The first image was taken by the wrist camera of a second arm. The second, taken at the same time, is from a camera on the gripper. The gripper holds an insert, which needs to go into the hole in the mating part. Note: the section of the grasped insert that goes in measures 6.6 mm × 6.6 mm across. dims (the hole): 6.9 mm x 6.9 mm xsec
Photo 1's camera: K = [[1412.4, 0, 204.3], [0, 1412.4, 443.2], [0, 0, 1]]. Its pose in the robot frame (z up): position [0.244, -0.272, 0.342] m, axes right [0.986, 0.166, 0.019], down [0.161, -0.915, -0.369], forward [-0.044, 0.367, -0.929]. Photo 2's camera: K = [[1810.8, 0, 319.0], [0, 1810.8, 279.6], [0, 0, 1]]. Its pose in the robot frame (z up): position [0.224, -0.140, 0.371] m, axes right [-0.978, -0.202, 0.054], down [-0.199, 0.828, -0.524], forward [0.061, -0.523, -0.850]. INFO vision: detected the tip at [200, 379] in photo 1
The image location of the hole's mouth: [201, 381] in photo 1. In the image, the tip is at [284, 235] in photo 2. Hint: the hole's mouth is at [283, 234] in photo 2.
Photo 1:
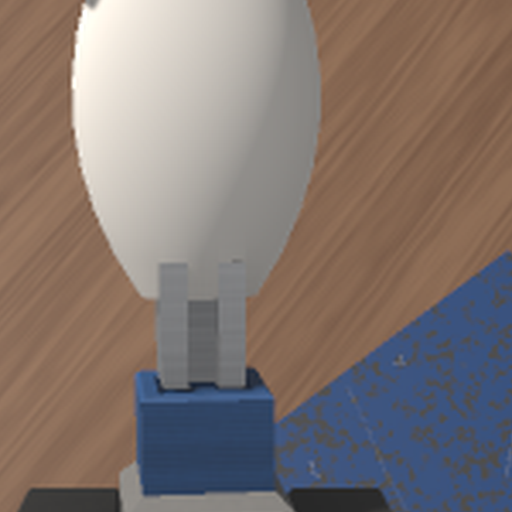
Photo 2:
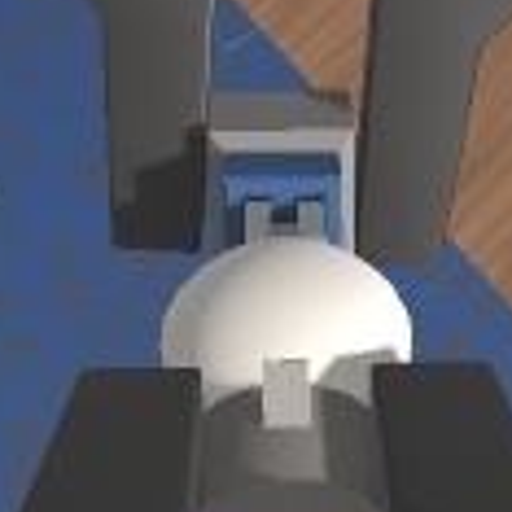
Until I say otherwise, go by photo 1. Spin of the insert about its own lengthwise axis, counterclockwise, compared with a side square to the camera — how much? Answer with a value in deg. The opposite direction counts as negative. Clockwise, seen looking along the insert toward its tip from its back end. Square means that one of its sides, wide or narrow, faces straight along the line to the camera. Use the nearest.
5

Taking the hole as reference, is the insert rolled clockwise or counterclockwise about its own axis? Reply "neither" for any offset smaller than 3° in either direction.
neither
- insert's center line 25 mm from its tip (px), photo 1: [197, 58]
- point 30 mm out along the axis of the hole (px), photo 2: [286, 377]
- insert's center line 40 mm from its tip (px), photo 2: [287, 440]
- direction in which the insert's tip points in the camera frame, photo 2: [-0.02, -0.37, 0.93]
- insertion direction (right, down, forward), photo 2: [-0.03, -0.37, 0.93]
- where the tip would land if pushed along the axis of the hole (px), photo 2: [284, 234]
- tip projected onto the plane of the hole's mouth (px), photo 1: [200, 381]

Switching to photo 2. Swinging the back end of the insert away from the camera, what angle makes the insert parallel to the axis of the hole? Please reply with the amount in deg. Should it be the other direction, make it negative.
0
